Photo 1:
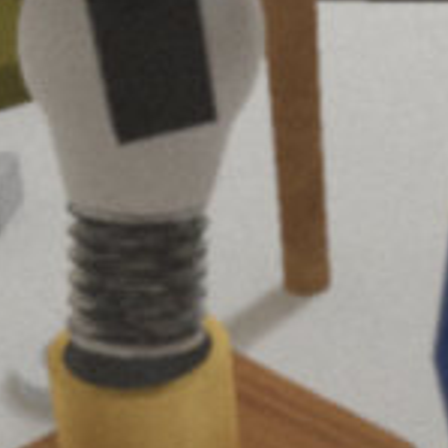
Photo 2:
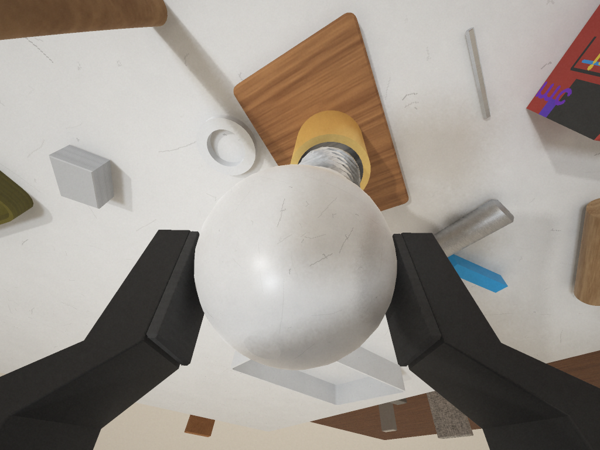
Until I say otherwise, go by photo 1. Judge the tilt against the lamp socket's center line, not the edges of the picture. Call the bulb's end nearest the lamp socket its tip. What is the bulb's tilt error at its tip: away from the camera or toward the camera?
The tip is off by 9.8° toward the camera.
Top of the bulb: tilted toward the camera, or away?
Away
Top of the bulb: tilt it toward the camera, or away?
Toward
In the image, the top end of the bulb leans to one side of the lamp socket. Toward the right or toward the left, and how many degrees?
Toward the right, 7.5°
